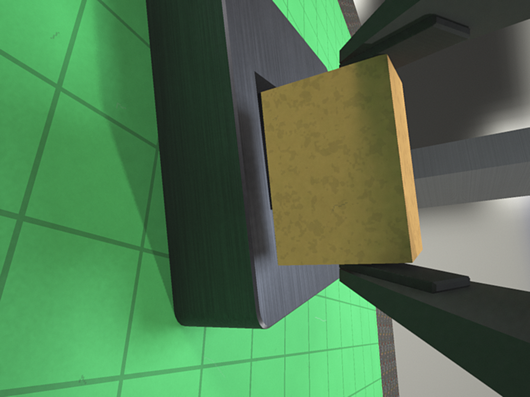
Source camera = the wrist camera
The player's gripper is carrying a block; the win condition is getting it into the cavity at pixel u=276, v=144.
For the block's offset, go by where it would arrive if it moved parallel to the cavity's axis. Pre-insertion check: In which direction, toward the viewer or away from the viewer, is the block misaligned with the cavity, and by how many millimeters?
Toward the viewer, 20.4 mm
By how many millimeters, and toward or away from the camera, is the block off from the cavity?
20.4 mm toward the camera.
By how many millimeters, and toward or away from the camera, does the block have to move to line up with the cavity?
20.4 mm away from the camera.
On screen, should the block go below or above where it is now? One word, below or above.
above
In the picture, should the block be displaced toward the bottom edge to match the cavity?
No
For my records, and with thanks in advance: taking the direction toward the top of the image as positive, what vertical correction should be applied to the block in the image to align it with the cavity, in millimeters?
+10.9 mm
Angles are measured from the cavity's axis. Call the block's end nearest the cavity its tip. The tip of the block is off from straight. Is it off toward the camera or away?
away
